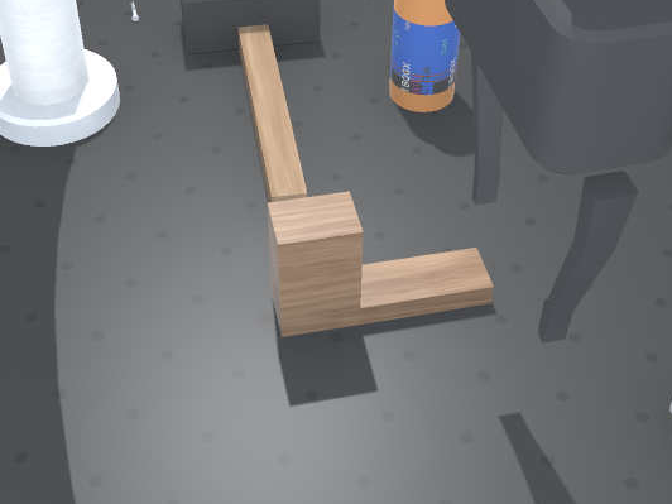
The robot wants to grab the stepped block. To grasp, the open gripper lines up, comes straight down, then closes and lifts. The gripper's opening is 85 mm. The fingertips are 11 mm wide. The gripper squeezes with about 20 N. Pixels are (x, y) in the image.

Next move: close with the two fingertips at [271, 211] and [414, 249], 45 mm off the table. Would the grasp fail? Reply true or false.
true
